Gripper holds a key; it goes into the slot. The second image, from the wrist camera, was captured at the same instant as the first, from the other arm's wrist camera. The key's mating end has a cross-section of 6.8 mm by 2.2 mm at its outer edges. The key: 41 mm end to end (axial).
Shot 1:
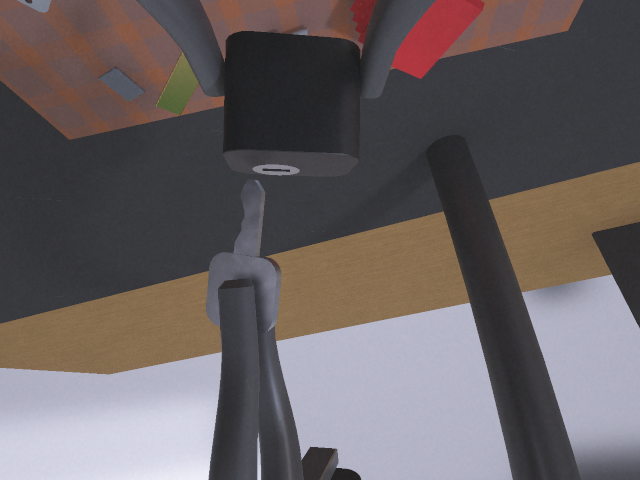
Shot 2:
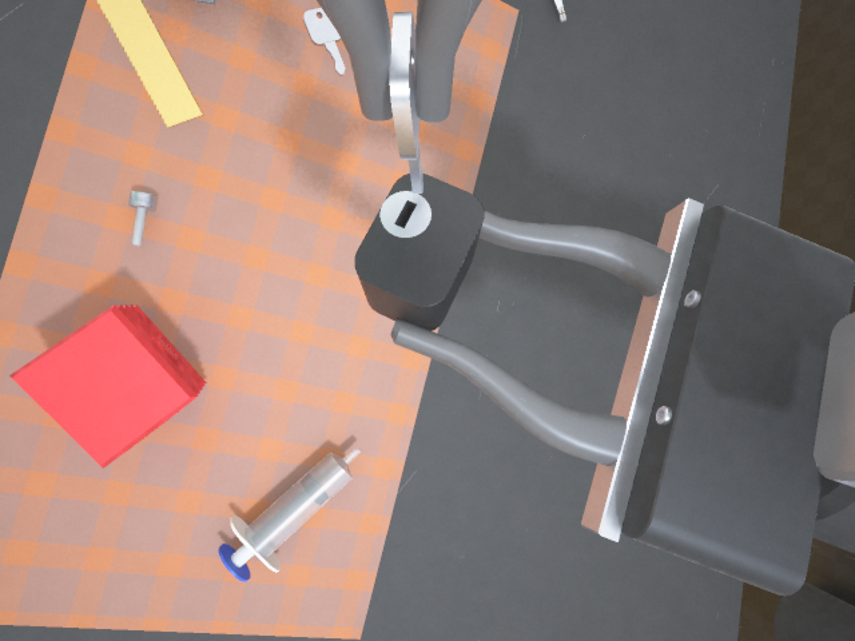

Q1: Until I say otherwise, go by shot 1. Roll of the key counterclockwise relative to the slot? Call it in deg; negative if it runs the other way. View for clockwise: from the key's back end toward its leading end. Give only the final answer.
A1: +24
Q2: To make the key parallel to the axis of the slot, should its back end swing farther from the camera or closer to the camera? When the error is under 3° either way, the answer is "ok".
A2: Closer
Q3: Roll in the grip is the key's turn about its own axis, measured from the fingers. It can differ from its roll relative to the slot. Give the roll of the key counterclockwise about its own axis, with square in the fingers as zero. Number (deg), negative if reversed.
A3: 0
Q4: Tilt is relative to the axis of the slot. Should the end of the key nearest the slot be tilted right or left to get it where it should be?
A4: left
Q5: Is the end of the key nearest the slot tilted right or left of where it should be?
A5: right
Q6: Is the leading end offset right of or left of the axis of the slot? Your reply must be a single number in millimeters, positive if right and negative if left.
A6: -6.1
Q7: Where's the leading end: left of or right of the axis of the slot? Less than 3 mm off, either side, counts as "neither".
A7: Left
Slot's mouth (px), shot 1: (276, 170)
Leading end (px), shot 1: (253, 179)
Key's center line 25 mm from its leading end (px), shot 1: (244, 271)
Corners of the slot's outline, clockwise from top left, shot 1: (262, 168), (290, 169), (289, 171), (262, 170)
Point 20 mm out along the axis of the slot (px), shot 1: (275, 243)
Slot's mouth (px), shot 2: (405, 214)
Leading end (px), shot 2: (418, 189)
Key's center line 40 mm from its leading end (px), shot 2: (401, 45)
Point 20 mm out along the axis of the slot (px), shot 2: (402, 170)
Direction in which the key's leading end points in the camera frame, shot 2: [0.06, 0.37, 0.93]
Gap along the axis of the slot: 3.0 mm
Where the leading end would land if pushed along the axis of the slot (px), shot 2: (418, 195)
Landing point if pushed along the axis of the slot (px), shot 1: (253, 168)
